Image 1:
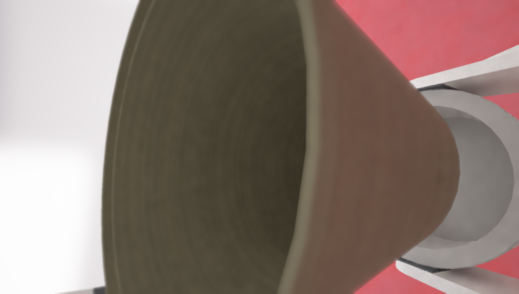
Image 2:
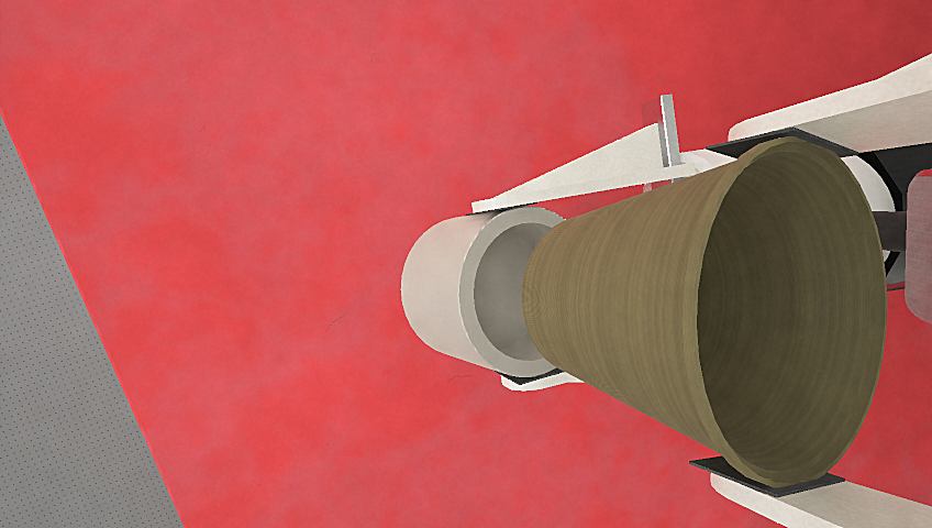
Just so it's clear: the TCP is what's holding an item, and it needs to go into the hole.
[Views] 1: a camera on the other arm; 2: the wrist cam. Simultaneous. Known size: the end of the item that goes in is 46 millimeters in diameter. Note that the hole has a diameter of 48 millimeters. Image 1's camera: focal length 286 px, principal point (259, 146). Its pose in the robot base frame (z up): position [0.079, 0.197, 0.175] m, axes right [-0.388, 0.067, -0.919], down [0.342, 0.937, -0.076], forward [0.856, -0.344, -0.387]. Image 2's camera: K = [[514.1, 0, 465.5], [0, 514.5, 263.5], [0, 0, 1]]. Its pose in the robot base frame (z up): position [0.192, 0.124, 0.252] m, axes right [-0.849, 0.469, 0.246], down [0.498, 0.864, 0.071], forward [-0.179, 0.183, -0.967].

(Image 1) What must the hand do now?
Shift the item 1.0 mm down in the image and 3.1 mm toward the camera. Then slide it straight in.
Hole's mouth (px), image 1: (421, 175)
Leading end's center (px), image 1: (365, 167)
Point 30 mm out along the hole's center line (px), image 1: (375, 171)
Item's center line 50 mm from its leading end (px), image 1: (211, 151)
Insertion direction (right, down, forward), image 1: [0.78, 0.10, 0.62]
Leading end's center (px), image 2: (585, 294)
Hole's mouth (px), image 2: (533, 291)
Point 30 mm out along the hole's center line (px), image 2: (594, 296)
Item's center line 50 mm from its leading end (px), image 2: (750, 307)
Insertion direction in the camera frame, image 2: [-0.49, 0.00, 0.87]
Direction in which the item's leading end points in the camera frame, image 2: [-0.49, 0.00, 0.87]
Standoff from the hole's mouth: 29.8 mm
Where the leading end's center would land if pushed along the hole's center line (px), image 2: (525, 290)
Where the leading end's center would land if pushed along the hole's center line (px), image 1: (412, 171)

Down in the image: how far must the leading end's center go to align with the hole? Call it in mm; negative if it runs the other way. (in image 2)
+0.2
